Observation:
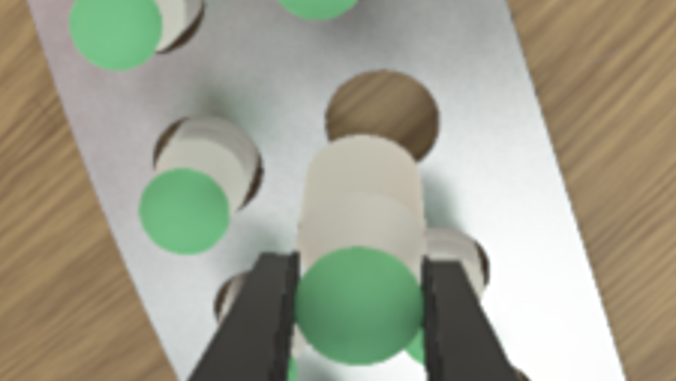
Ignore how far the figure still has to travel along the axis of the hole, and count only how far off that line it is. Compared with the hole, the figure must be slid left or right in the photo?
Right
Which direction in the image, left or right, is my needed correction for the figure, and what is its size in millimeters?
Right, 2.3 mm
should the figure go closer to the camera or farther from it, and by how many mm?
farther from the camera, 1.5 mm
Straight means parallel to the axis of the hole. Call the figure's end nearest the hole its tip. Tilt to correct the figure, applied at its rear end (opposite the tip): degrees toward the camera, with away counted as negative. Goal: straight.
7°
